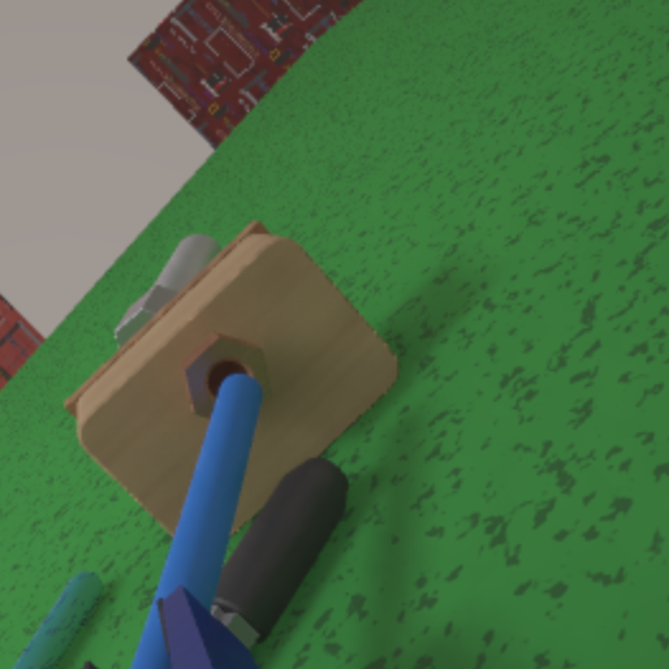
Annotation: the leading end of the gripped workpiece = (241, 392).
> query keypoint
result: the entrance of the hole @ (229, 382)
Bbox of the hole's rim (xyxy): [208, 361, 250, 403]
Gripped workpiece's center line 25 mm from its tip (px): (222, 463)
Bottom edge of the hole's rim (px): (228, 403)
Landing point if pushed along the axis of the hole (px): (232, 383)
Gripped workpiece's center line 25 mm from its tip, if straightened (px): (266, 421)
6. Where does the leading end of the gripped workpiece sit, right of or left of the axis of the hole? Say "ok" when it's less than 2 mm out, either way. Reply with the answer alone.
ok
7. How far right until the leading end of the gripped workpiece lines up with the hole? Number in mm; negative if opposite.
-1
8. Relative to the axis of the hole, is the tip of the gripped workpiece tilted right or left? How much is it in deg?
Right, 17°
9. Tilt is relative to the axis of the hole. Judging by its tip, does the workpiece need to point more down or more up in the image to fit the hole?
down
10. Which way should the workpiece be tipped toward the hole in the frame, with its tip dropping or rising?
dropping
